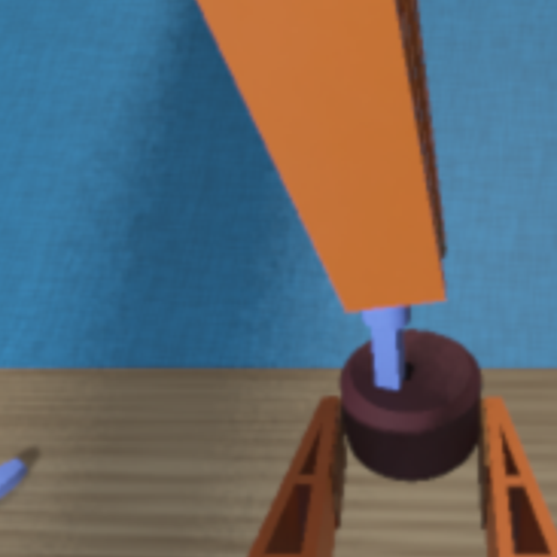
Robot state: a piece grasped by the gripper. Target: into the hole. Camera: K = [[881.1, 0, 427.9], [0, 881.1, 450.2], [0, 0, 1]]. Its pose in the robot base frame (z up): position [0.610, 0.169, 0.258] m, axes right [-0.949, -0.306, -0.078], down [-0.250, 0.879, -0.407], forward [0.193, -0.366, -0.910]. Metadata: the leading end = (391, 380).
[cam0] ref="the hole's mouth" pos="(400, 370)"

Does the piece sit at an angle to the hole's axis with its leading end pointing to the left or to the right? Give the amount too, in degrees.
0 deg
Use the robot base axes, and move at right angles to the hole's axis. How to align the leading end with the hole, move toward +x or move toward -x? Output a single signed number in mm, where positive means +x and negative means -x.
-1
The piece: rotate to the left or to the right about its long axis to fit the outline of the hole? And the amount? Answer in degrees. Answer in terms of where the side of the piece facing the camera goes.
Unclear from this view: probably between 19 deg left and 26 deg right. A closer look or another angle would help.
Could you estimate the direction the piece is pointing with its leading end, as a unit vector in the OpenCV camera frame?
[0.02, 0.65, 0.76]
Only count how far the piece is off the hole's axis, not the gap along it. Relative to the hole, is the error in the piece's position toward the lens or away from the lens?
Toward the lens
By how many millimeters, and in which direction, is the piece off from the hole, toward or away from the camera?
3 mm toward the camera
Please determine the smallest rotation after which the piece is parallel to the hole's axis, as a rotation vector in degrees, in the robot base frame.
[0, 0, 0]
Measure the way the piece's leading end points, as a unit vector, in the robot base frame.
[-0.03, 0.29, -0.96]
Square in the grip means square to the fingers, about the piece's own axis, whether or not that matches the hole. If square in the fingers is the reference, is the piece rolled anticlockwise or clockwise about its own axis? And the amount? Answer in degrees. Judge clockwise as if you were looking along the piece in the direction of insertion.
Unclear from this view: somewhere between 20 deg clockwise and 25 deg anticlockwise. A closer look or another angle would help.
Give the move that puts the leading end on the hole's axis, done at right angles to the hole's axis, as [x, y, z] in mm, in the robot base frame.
[-0.5, -3.4, -1.0]
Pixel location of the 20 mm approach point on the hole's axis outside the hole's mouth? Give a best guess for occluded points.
(395, 283)
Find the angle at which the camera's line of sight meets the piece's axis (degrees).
45
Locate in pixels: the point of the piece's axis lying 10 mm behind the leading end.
(388, 338)
